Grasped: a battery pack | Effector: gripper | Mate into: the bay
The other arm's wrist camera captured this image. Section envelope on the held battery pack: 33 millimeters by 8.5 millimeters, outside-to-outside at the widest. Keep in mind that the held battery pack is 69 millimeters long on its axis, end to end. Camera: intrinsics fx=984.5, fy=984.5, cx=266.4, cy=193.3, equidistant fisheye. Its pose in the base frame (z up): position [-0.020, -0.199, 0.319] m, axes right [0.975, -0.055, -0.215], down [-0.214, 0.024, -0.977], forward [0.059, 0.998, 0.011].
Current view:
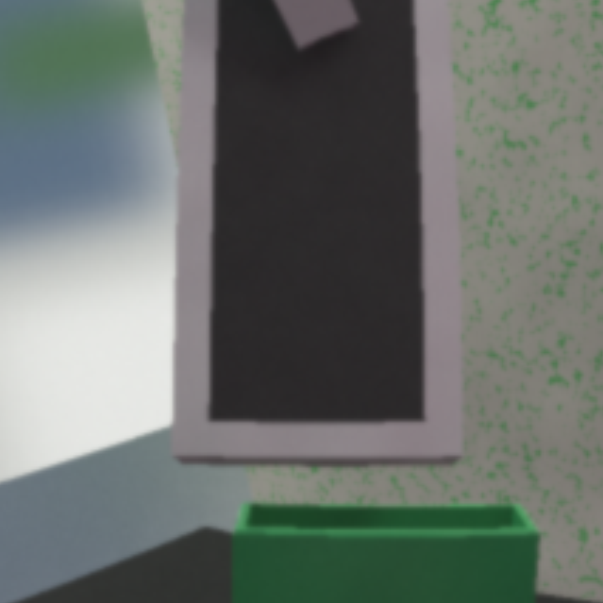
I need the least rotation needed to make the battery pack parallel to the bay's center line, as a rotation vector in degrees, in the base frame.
[11, 0, -3]
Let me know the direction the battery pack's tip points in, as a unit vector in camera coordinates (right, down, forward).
[-0.01, 0.97, -0.23]
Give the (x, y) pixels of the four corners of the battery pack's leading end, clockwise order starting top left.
(182, 464), (192, 462), (448, 462), (452, 465)
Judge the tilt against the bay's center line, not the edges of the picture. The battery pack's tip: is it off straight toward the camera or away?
Toward, by 12°.
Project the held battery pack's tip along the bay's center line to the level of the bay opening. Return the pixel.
(316, 532)
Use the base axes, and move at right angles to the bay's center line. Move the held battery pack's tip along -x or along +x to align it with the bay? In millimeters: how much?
+x, 9 mm
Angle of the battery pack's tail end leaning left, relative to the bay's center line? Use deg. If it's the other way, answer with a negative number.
1
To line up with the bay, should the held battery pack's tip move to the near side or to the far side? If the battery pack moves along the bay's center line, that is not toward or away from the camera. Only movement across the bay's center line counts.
far side
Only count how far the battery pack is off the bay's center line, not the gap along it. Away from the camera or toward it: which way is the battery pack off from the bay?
toward
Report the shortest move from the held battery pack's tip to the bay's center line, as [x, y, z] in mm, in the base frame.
[8.9, 5.4, -2.1]
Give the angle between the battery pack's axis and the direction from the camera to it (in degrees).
87 degrees
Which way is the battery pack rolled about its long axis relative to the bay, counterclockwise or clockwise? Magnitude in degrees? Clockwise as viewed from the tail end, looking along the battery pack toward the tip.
clockwise, 3 degrees
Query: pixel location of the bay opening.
(385, 517)
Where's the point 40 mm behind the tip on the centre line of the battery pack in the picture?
(318, 133)
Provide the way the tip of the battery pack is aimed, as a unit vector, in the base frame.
[-0.23, -0.20, -0.95]
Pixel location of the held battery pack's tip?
(318, 465)
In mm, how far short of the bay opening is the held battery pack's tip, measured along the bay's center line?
8 mm
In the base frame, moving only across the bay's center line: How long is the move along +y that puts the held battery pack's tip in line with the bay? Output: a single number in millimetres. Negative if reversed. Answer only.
5
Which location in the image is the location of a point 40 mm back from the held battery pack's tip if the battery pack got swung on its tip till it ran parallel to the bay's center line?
(323, 120)
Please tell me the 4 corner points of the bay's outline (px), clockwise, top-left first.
(250, 504), (513, 505), (528, 527), (244, 527)
